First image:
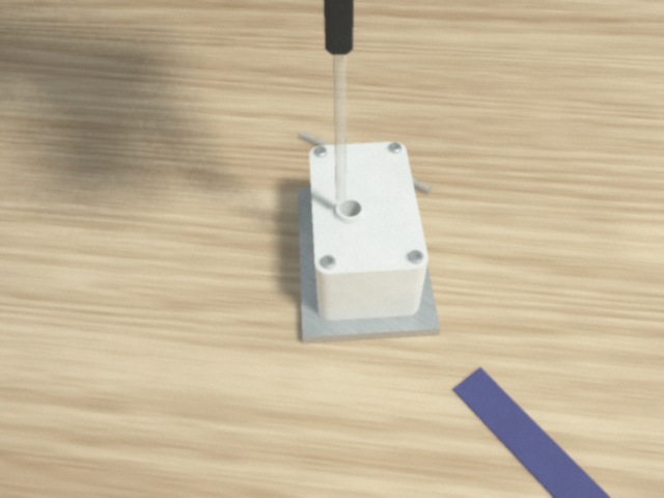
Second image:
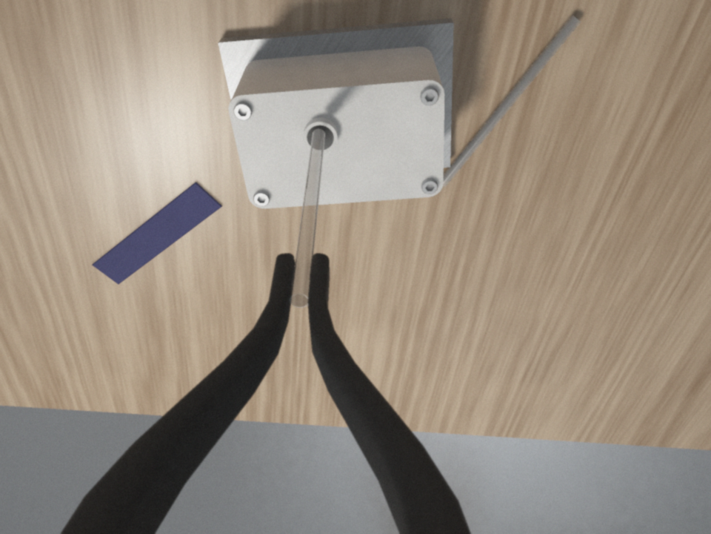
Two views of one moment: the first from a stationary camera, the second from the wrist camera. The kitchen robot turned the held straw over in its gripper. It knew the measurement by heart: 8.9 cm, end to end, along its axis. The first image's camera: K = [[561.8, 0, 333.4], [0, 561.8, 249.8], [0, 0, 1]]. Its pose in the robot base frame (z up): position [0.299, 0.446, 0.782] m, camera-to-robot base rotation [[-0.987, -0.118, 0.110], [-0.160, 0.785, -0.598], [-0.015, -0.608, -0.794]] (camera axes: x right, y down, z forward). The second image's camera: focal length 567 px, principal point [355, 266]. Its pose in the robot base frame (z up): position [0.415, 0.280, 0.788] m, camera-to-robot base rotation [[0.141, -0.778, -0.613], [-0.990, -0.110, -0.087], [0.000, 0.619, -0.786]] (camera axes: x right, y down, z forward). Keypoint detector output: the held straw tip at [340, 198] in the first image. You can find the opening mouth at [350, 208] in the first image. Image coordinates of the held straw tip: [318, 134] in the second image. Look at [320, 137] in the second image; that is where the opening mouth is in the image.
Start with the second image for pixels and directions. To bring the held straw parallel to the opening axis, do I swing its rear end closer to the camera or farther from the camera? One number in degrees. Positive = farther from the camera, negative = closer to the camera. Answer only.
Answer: 0
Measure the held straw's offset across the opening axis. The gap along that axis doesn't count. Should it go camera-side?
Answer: No.
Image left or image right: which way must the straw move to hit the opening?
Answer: Image right
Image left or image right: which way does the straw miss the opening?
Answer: Image left
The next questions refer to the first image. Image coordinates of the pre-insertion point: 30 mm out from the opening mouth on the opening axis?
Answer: [350, 158]
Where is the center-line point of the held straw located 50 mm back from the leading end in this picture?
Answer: [339, 106]
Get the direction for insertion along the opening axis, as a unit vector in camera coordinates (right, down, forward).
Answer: [0.02, 0.61, 0.79]
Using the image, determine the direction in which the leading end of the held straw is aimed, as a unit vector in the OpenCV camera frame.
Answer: [0.02, 0.61, 0.79]
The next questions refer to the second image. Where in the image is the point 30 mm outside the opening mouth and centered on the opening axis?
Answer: [315, 178]
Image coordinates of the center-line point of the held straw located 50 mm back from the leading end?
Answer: [309, 210]
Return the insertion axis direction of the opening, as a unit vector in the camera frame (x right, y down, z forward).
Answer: [0.00, -0.62, 0.79]
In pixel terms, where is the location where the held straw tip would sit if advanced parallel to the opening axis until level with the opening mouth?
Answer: [319, 127]
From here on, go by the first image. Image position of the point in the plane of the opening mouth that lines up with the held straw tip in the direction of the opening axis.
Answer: [340, 208]
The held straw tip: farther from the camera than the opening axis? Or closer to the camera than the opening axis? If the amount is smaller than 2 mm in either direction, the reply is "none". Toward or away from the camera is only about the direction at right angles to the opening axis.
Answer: none
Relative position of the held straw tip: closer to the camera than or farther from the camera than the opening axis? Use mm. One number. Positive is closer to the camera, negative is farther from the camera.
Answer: 0
